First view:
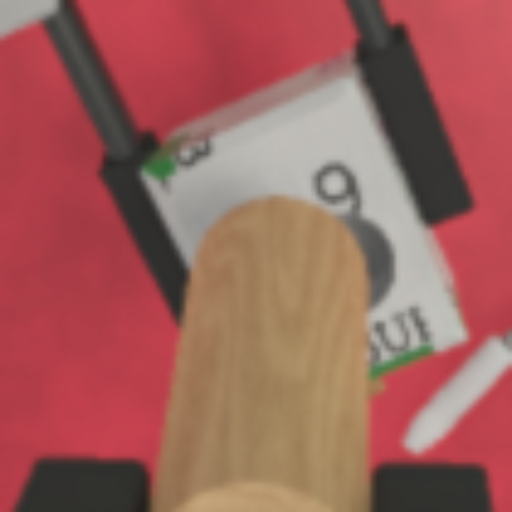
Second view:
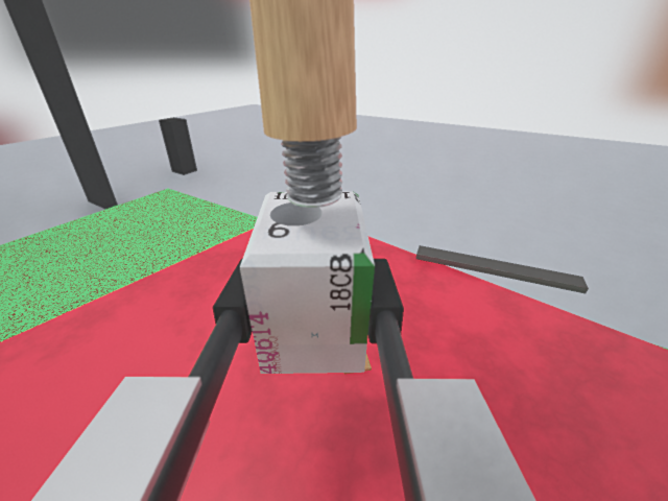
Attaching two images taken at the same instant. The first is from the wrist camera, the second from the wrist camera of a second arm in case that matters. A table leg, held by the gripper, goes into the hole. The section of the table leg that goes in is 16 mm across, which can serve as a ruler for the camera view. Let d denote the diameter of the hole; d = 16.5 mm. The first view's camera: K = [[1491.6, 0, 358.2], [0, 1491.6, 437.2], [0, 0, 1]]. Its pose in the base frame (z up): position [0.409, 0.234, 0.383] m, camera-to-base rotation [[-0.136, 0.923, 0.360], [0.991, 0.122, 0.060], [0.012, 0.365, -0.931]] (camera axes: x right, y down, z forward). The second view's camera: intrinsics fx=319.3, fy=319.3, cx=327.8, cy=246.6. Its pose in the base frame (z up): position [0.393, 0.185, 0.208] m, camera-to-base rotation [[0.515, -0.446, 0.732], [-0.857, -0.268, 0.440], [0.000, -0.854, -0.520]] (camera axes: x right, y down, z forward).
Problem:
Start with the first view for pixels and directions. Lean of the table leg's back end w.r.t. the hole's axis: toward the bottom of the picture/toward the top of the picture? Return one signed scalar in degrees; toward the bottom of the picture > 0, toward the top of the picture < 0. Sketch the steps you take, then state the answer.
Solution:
Leading end at (281, 254)
50 mm back along its center line: (274, 346)
If it were straight, that would be at (259, 349)
The difference has a component of 3.6 px toward the top of the picture
At about 8.55 px/mm, that's 3.6 / 8.55 = 0.4 mm
Its back end leans asin(0.4 / 50) = 0° that way
=> 0
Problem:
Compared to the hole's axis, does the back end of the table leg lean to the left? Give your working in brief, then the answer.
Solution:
Leading end at (281, 254)
50 mm back along its center line: (274, 346)
If it were straight, that would be at (259, 349)
The difference has a component of 14.8 px to the right
At about 8.87 px/mm, that's 14.8 / 8.87 = 1.7 mm
Its back end leans asin(1.7 / 50) = 2° that way, so its leading end points to the left
=> No
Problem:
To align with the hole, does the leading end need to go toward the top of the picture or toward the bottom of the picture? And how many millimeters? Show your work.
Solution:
Leading end at (281, 254), hole at (341, 266)
Gap along the axis ≈ 8.8 mm
Pushed straight in, it lands at (284, 242)
Its miss has a component of 24.2 px toward the top of the picture
Scale that way ≈ 6.55 px/mm
Offset = 24.2 / 6.55 = 3.7 mm
=> Down, 3.7 mm
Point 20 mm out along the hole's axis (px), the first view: (339, 298)
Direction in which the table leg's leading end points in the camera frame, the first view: [-0.03, -0.32, 0.95]
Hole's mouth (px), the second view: (296, 213)
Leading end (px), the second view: (314, 196)
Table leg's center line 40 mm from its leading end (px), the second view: (303, 25)
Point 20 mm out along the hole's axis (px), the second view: (292, 149)
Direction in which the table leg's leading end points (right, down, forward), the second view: [0.04, 0.84, 0.55]
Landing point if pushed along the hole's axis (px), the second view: (315, 223)
